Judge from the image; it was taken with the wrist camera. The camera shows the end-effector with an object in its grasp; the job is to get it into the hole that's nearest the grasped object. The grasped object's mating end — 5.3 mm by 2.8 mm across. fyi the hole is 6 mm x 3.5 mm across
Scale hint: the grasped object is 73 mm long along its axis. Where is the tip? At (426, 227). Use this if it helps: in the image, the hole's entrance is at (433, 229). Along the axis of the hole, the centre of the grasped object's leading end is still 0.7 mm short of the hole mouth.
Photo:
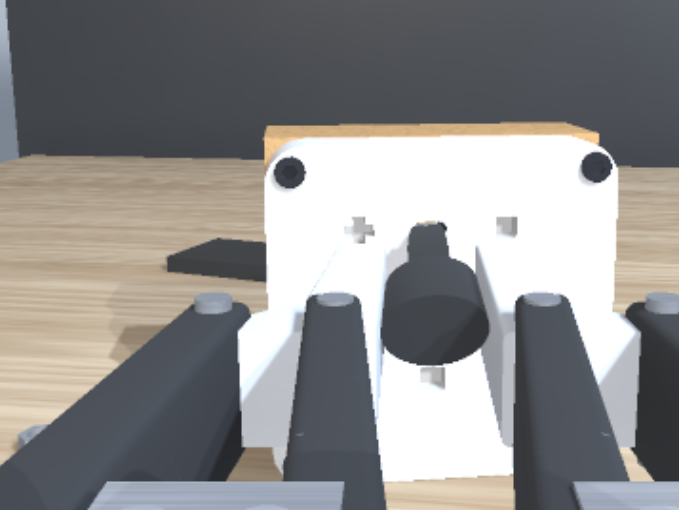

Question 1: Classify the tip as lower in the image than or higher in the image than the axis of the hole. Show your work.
Tip at (426, 227), hole at (433, 229)
Gap along the axis ≈ 0.7 mm
Pushed straight in, it lands at (425, 226)
Its miss has a component of 2.9 px up in the image
Scale that way ≈ 4.45 px/mm
Offset = 2.9 / 4.45 = 0.7 mm
Final answer: higher
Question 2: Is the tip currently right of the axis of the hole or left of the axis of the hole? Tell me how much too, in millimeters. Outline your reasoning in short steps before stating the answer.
Tip at (426, 227), hole at (433, 229)
Gap along the axis ≈ 0.7 mm
Pushed straight in, it lands at (425, 226)
Its miss has a component of 7.3 px left
Scale that way ≈ 4.5 px/mm
Offset = 7.3 / 4.5 = 1.6 mm
Final answer: left, 1.6 mm
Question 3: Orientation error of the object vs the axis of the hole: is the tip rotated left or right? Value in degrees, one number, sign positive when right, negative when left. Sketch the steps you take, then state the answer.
Tip at (426, 227)
50 mm back along its center line: (431, 287)
If it were straight, that would be at (469, 287)
The difference has a component of 37.4 px left
At about 5.93 px/mm, that's 37.4 / 5.93 = 6.3 mm
Its rear end leans asin(6.3 / 50) = 7° that way, so its tip points right
Final answer: 7
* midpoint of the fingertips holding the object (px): (430, 285)
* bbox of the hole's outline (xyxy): [419, 221, 446, 237]
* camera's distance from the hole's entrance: 20.3 cm
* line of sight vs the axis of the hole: 15°
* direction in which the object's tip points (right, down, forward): [0.00, -0.20, 0.98]
